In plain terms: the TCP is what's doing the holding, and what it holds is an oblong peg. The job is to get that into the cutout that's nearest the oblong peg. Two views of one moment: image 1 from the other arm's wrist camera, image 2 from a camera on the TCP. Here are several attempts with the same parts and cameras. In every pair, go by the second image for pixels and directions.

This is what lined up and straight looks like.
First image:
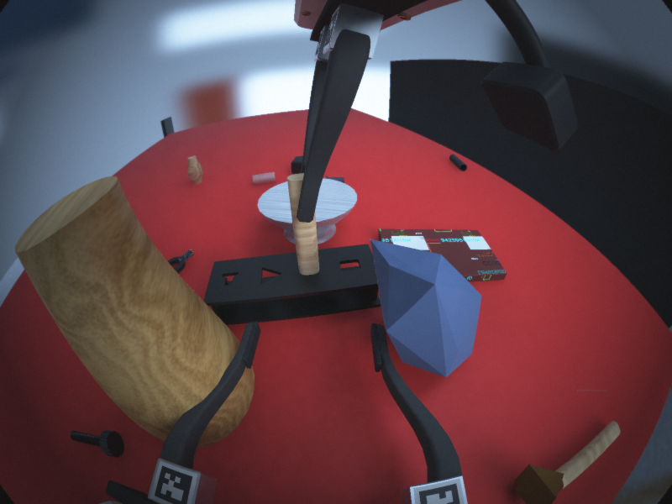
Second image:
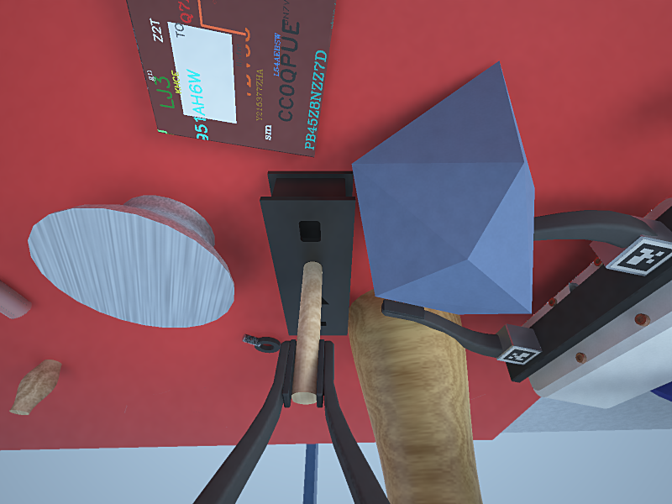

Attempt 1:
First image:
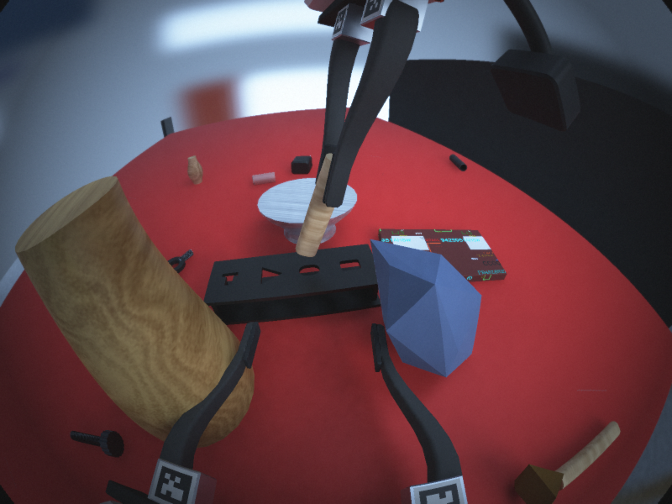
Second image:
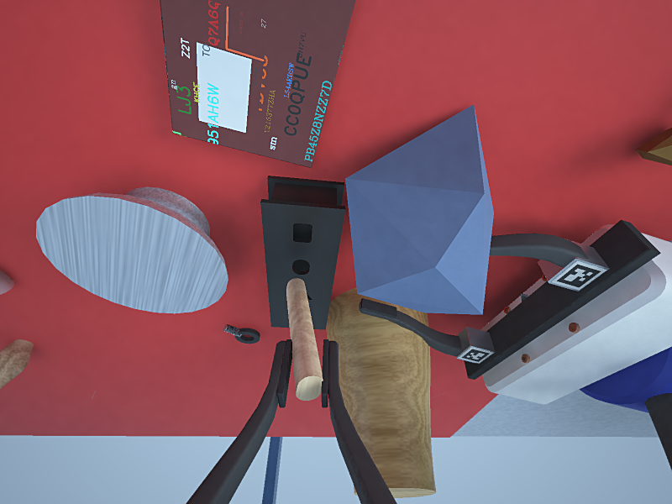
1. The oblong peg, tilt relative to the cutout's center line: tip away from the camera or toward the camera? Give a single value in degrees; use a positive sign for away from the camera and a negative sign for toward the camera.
+19
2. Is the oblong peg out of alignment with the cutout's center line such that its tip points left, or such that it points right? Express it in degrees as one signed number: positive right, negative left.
-9
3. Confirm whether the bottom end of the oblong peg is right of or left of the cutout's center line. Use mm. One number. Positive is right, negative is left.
-1.6
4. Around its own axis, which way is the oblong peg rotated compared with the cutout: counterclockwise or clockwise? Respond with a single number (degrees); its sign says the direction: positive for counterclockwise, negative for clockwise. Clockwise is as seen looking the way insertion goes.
-8
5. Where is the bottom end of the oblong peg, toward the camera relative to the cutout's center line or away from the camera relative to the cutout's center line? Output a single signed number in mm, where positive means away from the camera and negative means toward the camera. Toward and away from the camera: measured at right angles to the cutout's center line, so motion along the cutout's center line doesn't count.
+0.8
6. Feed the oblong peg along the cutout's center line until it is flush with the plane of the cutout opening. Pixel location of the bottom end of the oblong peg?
[297, 268]
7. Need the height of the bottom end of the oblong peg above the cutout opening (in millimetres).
13.1

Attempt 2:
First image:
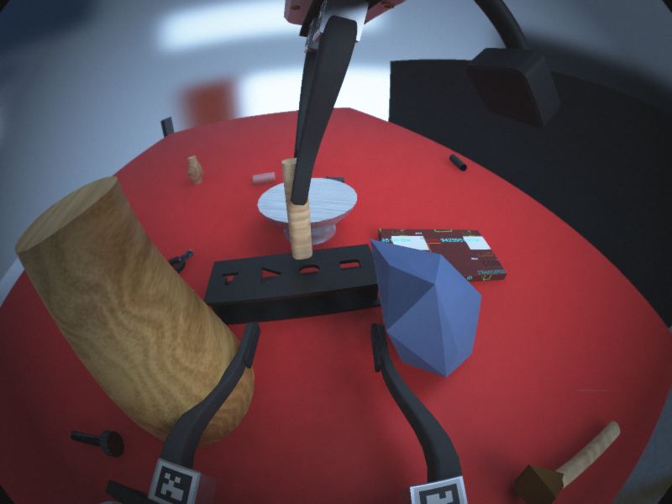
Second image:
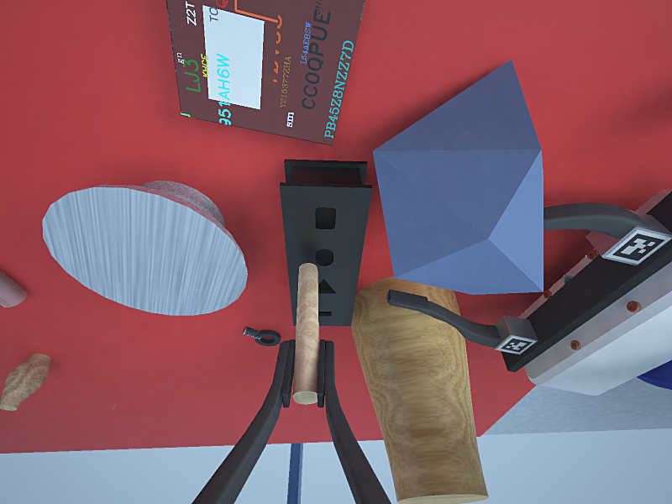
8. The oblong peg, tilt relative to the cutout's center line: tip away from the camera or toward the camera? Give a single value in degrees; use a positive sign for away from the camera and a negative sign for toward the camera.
+1
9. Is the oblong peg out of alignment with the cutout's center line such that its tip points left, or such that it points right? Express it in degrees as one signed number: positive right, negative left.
-1
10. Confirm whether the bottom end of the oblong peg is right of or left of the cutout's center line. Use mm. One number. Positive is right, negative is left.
-7.3
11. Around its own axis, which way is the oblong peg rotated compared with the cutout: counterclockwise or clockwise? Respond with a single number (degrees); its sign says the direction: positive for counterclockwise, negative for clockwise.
+5
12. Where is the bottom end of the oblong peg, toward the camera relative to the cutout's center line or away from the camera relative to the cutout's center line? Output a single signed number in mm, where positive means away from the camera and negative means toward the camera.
+3.0
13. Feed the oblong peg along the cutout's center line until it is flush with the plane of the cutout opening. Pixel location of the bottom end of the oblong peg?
[309, 261]
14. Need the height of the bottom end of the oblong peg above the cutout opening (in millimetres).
6.2

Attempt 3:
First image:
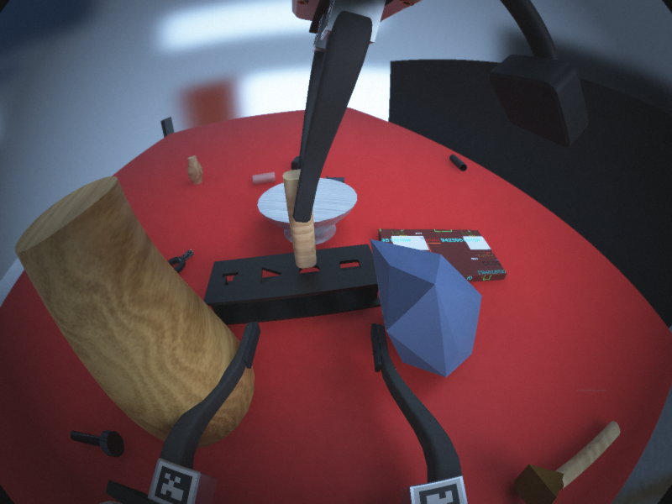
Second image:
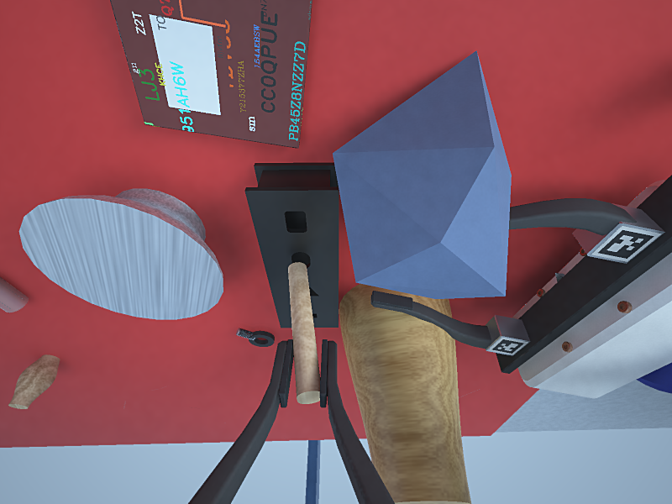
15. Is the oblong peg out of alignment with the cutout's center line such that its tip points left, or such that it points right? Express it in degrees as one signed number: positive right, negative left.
-9
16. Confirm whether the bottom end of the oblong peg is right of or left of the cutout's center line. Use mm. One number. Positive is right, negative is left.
-1.1
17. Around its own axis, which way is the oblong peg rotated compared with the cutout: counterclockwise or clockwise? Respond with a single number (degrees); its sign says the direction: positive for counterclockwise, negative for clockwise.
0
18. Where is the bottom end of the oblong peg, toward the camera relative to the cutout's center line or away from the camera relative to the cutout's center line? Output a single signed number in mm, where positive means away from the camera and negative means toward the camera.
+1.5
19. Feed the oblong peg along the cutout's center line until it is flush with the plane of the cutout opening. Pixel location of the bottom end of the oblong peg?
[298, 262]
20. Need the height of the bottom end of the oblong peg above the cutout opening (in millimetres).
5.1

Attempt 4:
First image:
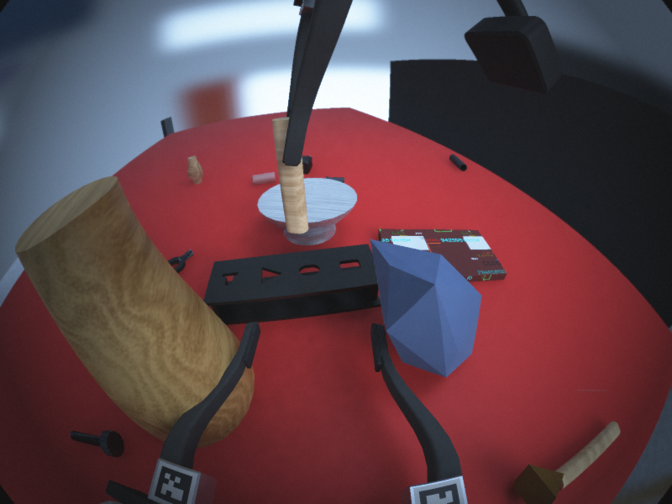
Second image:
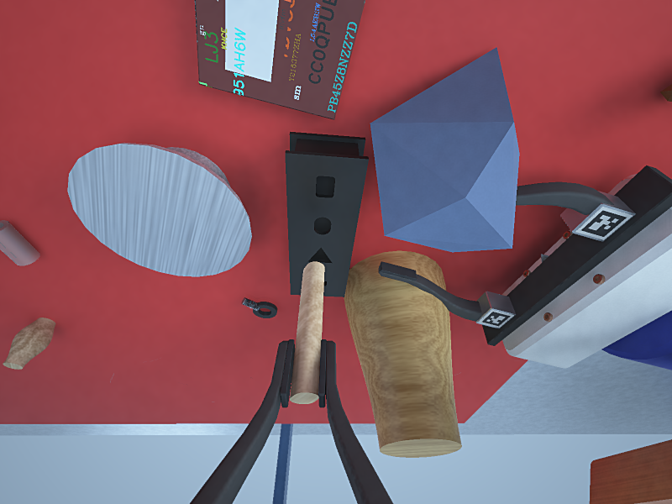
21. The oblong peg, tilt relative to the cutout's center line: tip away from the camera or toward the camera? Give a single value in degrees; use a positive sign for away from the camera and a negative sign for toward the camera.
-1
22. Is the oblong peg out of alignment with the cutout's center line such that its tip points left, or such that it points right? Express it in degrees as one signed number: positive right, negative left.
0
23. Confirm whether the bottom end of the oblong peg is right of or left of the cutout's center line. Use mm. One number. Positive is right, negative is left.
-3.1
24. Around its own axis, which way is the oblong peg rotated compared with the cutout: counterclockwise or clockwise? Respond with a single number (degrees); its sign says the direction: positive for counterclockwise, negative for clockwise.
-24
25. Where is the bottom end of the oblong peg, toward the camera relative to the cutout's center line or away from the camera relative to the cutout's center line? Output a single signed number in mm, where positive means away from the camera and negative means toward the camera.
+3.8
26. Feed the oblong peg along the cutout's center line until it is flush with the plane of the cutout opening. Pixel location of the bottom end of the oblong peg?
[316, 231]
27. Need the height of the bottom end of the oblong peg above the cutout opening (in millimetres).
26.9
